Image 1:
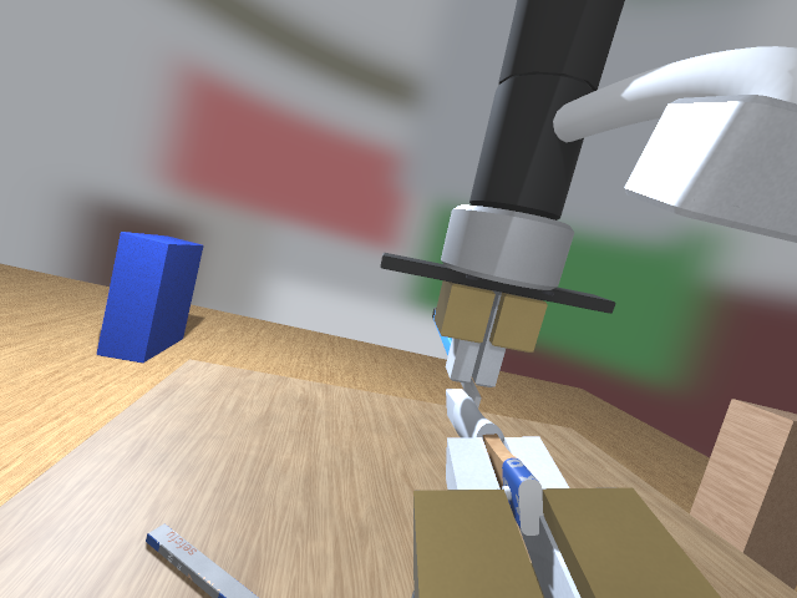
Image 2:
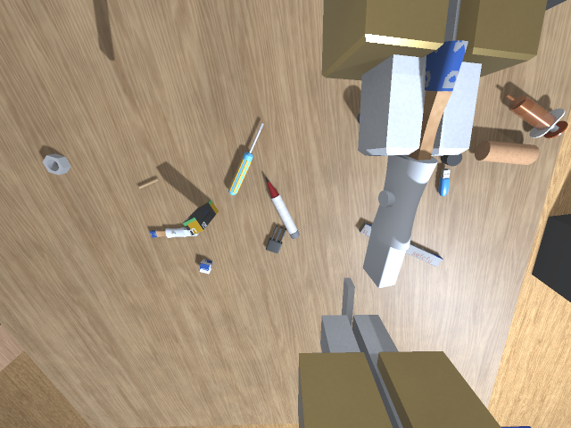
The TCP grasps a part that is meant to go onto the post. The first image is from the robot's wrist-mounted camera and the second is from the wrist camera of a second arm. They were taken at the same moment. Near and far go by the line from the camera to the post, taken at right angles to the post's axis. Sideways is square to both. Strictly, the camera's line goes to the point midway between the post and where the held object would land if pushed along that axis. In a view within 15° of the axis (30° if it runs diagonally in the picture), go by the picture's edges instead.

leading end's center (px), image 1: [454, 402]
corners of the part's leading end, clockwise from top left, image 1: [445, 389], [462, 388], [463, 414], [447, 415]
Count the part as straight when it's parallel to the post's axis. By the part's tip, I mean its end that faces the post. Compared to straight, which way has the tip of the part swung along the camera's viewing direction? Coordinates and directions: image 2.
Away from the camera
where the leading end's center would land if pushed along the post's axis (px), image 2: [377, 282]
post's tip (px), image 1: [476, 403]
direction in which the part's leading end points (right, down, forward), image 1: [-0.05, 0.01, 1.00]
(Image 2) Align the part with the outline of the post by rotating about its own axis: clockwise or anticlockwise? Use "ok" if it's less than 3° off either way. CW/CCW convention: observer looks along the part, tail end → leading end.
clockwise
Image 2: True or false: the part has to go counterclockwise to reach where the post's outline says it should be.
False.
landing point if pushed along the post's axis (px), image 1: [453, 398]
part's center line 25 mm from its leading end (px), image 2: [392, 224]
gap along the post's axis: 0.3 cm
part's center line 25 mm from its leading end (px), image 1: [469, 421]
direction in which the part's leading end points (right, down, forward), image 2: [-0.01, 0.87, 0.50]
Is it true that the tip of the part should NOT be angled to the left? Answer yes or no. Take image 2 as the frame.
yes
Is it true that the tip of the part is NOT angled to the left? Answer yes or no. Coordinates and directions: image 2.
no
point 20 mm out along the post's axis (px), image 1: [488, 430]
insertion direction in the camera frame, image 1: [-0.02, -0.24, 0.97]
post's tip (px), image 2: [349, 282]
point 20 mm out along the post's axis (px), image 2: [352, 237]
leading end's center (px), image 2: [378, 276]
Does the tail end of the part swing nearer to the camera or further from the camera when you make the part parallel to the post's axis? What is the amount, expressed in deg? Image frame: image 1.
further, 12.3°
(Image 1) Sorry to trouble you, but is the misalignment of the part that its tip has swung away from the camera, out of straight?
Yes
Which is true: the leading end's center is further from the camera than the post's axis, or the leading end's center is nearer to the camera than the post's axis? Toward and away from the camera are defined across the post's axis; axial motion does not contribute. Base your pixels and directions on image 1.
nearer
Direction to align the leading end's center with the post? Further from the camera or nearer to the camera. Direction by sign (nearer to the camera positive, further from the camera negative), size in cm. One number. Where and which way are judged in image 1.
-0.7
